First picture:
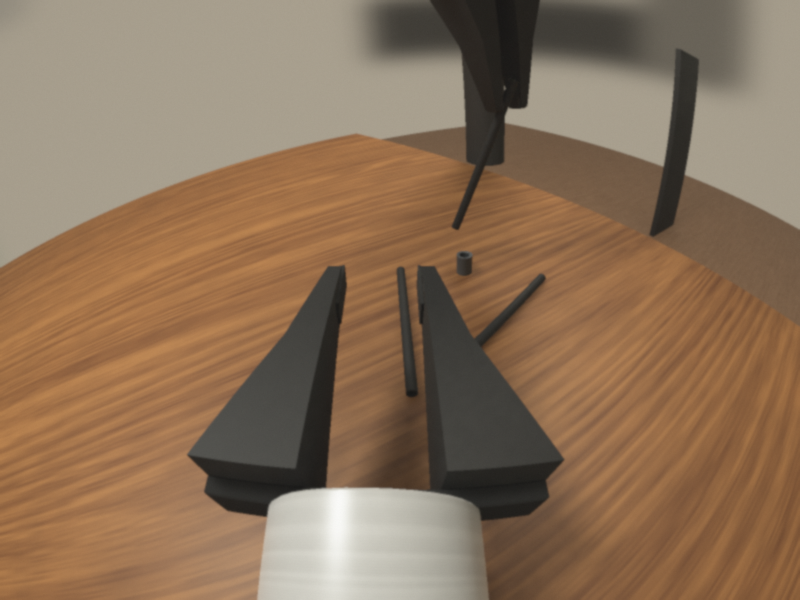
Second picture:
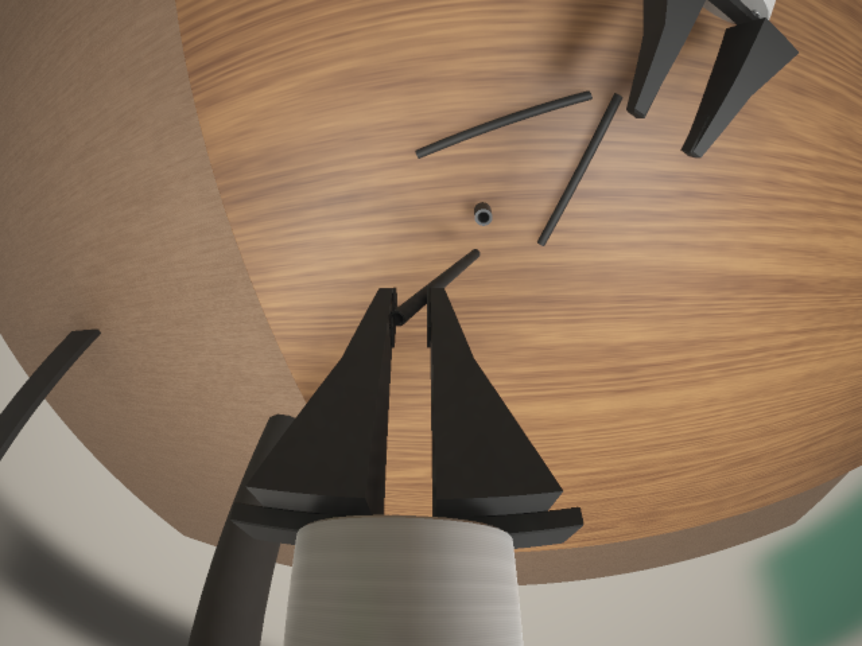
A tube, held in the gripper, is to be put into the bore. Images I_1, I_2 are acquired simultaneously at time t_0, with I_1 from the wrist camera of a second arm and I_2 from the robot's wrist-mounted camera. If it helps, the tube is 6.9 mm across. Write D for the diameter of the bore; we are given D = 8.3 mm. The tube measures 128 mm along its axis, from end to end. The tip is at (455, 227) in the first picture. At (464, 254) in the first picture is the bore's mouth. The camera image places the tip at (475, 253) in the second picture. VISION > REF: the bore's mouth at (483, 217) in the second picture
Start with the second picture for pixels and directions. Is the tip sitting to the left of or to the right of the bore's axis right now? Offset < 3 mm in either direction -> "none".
Left
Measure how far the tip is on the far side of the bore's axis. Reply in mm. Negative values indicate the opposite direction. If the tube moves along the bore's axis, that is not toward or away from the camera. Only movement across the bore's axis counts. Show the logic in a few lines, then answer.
The second picture: tip at (475, 253), bore at (483, 217)
The first picture: tip at (455, 227), bore at (464, 254)
Let g be the gap along the axis, d the offset away from the second picture's camera, and s the offset to the right in the second picture
s ≈ -7.3 mm
In the second picture it looks 24.7 mm out along the axis: 0.35 g + 0.94 d + 0.04 s = 24.7
In the first picture it looks 22.2 mm out along the axis: 0.87 g + 0.38 d - 0.3 s = 22.2
Solving: g = 13.6 mm, d = 21.5 mm
Answer: 21.5
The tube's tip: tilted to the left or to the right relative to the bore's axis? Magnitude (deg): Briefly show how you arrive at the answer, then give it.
Tip at (475, 253)
50 mm back along its center line: (455, 270)
If it were straight, that would be at (476, 291)
The difference has a component of 20.1 px to the left
At about 1.72 px/mm, that's 20.1 / 1.72 = 11.7 mm
Its rear end leans asin(11.7 / 50) = 14° that way, so its tip points to the right
Answer: 14° right
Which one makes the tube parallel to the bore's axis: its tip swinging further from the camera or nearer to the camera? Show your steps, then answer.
Tip at (475, 253)
50 mm back along its center line: (455, 270)
If it were straight, that would be at (476, 291)
The difference has a component of 19.0 px nearer to the camera
At about 1.49 px/mm, that's 19.0 / 1.49 = 12.8 mm
Its rear end leans asin(12.8 / 50) = 15° that way, so its tip points further from the camera
Answer: Nearer
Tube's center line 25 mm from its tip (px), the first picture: (465, 201)
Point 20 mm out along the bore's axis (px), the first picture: (464, 231)
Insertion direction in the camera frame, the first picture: [0.08, 0.81, 0.59]
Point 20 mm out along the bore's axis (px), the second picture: (484, 228)
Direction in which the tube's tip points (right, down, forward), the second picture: [0.34, -0.36, 0.87]
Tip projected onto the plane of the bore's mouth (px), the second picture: (475, 245)
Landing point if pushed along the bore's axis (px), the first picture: (455, 242)
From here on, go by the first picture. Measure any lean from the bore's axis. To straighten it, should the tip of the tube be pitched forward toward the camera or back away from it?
The tip should be pitched forward toward the camera.
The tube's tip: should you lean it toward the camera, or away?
toward
